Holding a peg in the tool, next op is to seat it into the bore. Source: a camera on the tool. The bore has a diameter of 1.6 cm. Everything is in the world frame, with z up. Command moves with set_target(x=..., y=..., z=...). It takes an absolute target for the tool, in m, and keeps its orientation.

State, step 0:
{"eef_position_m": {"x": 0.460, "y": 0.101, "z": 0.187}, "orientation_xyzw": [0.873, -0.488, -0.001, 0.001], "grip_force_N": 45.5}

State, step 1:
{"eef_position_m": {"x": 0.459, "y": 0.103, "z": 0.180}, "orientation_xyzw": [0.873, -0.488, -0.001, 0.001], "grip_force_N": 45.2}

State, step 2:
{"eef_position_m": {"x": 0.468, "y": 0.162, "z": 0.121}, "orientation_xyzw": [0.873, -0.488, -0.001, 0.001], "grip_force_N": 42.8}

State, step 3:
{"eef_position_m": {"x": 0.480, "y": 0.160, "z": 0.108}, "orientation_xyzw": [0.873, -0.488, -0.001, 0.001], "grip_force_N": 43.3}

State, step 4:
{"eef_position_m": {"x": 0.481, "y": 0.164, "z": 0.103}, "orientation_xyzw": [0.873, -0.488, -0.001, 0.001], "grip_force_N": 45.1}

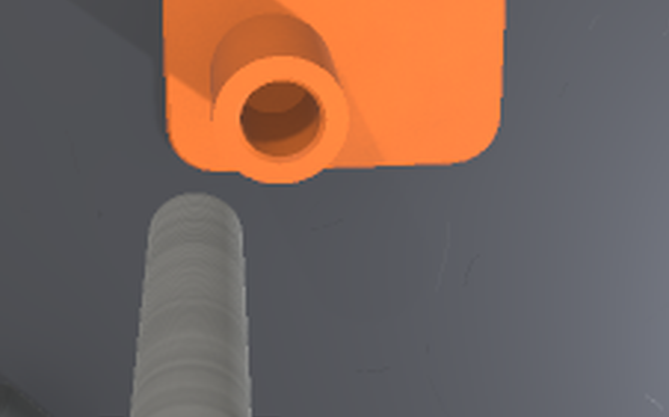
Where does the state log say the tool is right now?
{"x": 0.481, "y": 0.164, "z": 0.103}

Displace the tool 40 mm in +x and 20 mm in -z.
set_target(x=0.521, y=0.164, z=0.083)

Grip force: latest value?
45.1 N

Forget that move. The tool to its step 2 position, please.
set_target(x=0.468, y=0.162, z=0.121)
